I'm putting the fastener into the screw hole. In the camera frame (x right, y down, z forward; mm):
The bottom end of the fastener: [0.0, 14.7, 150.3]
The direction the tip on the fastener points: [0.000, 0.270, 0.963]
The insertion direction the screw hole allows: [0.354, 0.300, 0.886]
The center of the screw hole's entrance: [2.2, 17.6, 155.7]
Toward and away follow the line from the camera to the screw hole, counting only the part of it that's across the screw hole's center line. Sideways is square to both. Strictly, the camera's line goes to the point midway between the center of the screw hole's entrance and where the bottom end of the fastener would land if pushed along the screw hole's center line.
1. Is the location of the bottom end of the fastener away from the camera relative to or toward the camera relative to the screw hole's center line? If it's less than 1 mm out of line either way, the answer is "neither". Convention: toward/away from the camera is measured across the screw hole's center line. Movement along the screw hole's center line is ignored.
neither
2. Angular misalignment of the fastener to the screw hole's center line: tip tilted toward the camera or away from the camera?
Away
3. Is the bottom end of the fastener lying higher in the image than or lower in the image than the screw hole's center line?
Higher
